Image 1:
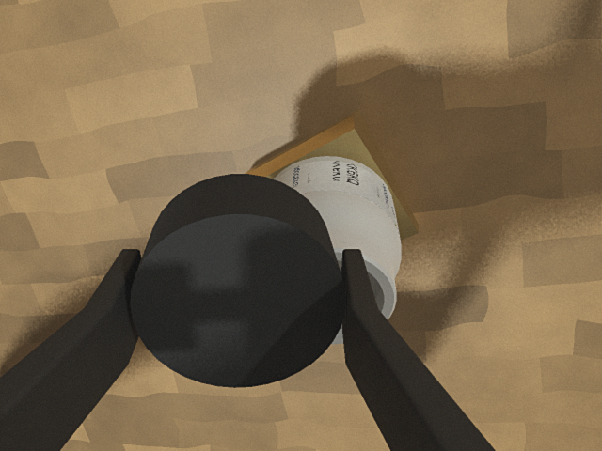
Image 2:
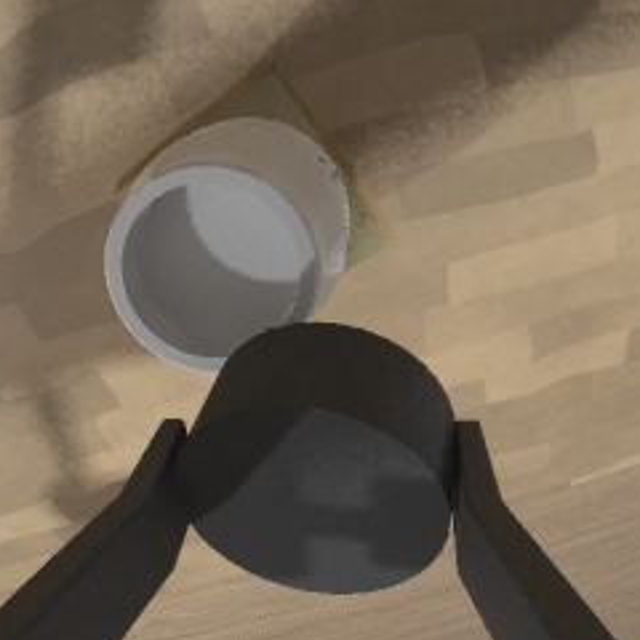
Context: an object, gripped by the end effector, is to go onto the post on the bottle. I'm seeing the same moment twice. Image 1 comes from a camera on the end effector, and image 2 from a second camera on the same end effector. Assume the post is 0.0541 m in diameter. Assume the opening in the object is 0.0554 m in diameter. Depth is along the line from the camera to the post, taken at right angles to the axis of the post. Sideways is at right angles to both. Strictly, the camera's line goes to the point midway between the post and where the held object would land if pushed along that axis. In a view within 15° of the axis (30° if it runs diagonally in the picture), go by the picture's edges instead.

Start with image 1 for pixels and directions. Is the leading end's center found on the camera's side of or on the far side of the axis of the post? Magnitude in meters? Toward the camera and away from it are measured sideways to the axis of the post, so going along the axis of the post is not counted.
camera's side, 0.0317 m
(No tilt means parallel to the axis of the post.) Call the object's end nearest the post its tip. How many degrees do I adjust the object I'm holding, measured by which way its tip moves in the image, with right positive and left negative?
7°
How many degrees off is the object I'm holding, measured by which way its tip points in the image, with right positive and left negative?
-7°
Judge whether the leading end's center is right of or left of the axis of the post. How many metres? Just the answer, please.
left, 0.0315 m
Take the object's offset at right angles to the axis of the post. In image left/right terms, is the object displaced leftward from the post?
Yes
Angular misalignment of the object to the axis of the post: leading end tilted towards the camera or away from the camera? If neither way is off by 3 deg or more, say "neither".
away
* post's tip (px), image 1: (326,302)
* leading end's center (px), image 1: (242,258)
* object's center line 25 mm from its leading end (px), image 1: (241,303)
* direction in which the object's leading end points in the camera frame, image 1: [-0.10, -0.47, 0.87]
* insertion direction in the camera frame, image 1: [0.04, -0.62, 0.78]
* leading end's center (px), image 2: (331,426)
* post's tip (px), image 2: (208,273)
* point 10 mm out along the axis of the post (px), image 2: (198,287)
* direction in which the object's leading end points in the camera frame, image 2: [0.10, -0.63, 0.77]
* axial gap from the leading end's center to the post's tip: 0.0139 m
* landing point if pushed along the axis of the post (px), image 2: (334,397)
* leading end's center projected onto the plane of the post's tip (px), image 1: (247,231)
